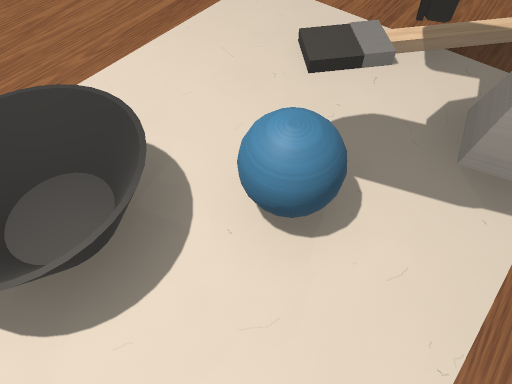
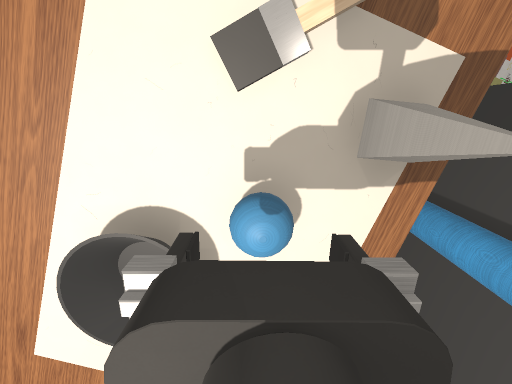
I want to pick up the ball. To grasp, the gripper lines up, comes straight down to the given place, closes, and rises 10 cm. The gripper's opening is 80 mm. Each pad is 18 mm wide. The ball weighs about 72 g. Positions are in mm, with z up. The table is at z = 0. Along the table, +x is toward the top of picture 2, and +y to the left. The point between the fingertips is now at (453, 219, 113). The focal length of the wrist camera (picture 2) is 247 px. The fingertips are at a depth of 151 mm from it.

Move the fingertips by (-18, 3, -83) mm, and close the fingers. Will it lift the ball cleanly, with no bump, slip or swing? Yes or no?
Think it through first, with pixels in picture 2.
Open fingertips: (215, 217) and (299, 219)
Their height above the table: 29 mm
Way in: clear.
The fingers overlap it by 32 mm from their tips.
Width at the pads: 61 mm
Once gripped, the pads press on it head-on.
Weight: about 72 g
Center of mass: (261, 224), 5 mm horizontally from the middle of where it's gripped
The pads can hold that.
Answer: Yes

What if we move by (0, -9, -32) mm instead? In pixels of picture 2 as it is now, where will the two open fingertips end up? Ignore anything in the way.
(220, 223) and (329, 224)

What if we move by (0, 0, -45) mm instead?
(211, 216) and (312, 218)
